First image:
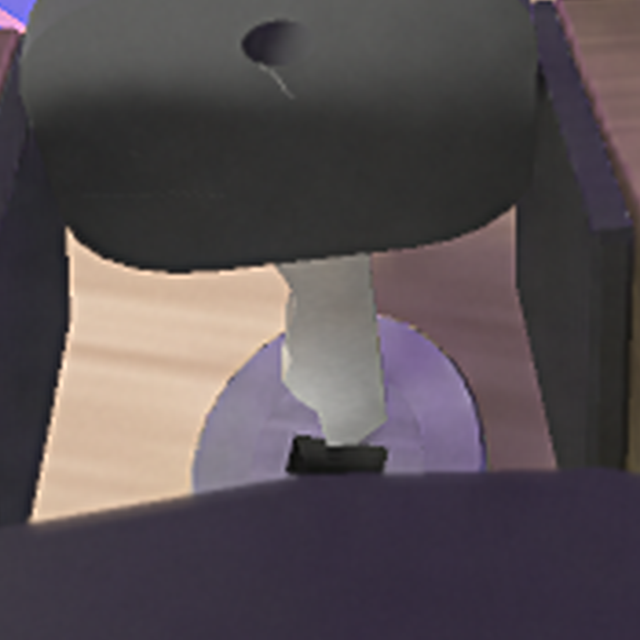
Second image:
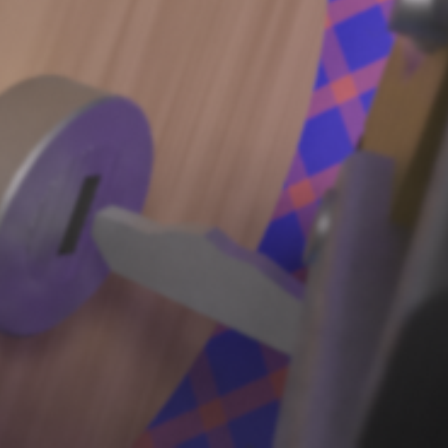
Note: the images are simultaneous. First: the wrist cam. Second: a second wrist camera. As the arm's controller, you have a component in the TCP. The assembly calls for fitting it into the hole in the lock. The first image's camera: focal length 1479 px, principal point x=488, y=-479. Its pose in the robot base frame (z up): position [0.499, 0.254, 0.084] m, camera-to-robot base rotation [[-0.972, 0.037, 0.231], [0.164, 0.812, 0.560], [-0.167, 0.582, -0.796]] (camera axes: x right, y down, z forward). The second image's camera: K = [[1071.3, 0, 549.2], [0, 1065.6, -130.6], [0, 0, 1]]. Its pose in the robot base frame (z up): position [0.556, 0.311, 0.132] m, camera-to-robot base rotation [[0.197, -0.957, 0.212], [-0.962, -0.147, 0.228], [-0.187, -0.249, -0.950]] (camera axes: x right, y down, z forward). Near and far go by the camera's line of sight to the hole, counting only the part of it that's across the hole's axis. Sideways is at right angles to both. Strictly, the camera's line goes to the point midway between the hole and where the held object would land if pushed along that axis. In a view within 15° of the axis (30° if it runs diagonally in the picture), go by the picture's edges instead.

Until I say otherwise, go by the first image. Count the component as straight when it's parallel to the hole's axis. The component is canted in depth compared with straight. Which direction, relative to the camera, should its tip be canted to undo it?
Toward the camera
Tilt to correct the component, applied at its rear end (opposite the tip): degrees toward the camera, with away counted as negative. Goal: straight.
-1.9°
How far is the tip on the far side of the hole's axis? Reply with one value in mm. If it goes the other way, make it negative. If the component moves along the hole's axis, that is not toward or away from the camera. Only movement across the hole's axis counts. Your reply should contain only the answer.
1.3
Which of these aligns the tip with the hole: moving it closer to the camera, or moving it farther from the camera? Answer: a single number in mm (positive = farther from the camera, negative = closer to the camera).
-1.3
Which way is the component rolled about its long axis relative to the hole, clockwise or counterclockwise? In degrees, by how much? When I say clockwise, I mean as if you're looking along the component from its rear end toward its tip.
counterclockwise, 16.3°
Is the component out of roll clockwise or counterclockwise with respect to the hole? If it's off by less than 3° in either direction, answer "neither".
counterclockwise
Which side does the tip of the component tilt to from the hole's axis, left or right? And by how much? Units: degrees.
left, 3.6°
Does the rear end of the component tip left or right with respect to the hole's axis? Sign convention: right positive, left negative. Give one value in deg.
3.6
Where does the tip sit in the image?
x=342, y=428
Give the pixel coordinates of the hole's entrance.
x=337, y=461
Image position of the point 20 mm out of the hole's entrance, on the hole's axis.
x=294, y=325
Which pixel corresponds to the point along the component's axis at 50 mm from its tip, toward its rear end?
x=278, y=11
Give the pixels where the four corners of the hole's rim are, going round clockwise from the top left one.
x=294, y=433, x=389, y=448, x=381, y=489, x=284, y=474
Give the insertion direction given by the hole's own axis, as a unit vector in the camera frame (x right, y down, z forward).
[0.08, 0.81, 0.58]
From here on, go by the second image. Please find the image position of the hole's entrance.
x=79, y=214
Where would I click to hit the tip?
x=101, y=219
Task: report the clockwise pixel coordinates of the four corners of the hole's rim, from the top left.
x=84, y=175, x=102, y=174, x=73, y=253, x=55, y=256
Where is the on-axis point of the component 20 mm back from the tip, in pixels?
x=287, y=305
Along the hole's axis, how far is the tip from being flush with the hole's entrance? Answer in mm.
1.3 mm
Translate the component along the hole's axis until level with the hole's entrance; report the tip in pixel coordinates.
x=89, y=215
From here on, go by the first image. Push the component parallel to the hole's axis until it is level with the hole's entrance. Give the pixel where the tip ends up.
x=344, y=436
